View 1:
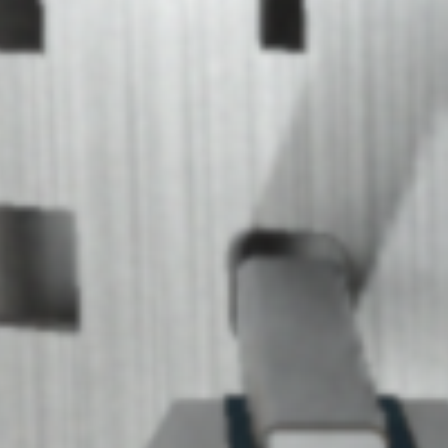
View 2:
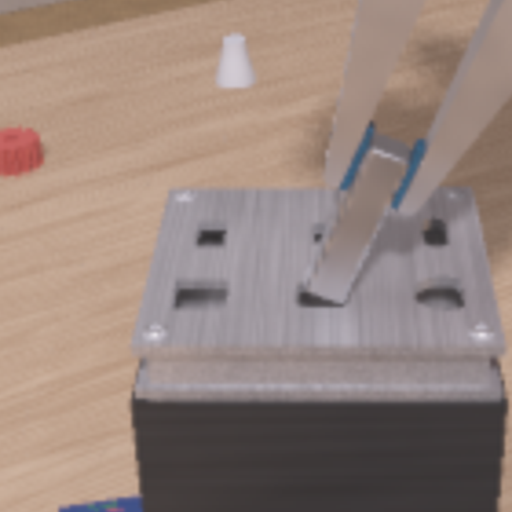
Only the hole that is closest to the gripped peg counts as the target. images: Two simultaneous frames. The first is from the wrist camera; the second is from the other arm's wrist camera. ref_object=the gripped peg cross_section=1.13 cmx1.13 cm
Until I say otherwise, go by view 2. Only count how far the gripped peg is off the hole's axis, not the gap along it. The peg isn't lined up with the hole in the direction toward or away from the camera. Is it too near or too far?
Too near
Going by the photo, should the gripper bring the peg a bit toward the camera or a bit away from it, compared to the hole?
A bit away from the camera, 0.8 mm.
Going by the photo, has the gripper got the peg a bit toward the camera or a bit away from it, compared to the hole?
A bit toward the camera, 0.8 mm.
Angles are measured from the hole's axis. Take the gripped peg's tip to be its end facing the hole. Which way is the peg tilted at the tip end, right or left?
Left
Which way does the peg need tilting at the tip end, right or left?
Right
